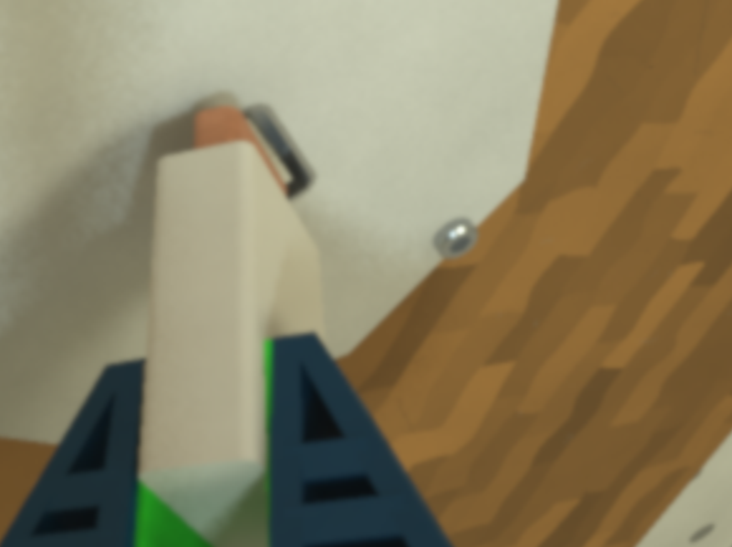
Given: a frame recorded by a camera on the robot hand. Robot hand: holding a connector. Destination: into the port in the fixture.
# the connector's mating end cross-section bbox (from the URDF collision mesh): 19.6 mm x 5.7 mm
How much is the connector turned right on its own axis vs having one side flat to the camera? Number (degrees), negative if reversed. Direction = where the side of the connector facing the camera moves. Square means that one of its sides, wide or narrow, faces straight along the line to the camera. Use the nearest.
-20
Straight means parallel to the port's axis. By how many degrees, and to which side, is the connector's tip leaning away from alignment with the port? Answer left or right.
23 degrees, right
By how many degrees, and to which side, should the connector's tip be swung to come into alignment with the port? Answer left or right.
23 degrees, left
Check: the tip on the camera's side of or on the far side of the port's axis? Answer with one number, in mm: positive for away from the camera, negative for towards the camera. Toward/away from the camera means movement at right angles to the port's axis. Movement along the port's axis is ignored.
-8.5
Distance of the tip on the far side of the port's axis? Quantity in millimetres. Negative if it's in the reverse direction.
-8.5
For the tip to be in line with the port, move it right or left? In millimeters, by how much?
right, 2.6 mm
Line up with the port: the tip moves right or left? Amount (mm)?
right, 2.6 mm
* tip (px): [241, 152]
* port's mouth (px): [268, 157]
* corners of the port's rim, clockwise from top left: [217, 130], [259, 103], [314, 182], [275, 207]
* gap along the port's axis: 3.7 mm
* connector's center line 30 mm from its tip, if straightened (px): [357, 376]
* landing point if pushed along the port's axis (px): [230, 130]
